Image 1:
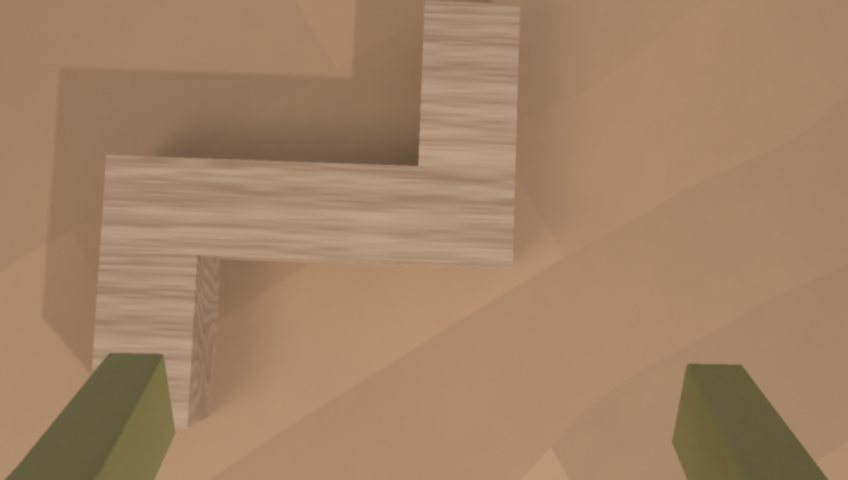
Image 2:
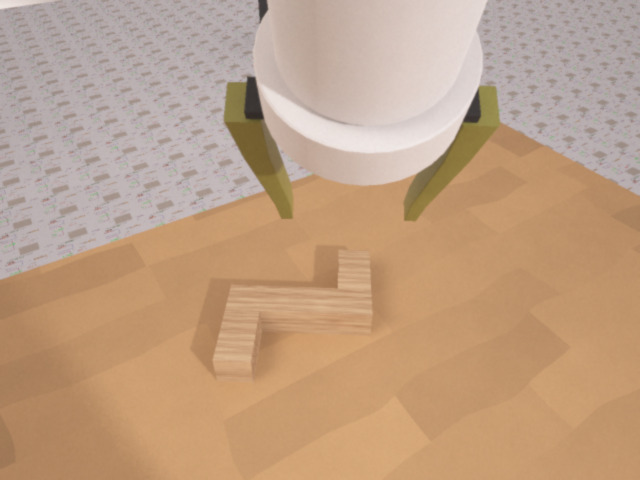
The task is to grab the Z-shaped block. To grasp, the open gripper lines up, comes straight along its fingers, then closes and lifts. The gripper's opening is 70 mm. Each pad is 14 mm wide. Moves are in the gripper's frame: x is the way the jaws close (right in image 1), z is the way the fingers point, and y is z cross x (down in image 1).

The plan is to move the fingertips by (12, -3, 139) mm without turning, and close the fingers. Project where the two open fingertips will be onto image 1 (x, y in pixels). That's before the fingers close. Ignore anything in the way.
(352, 99) and (590, 103)

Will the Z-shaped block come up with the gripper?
No.
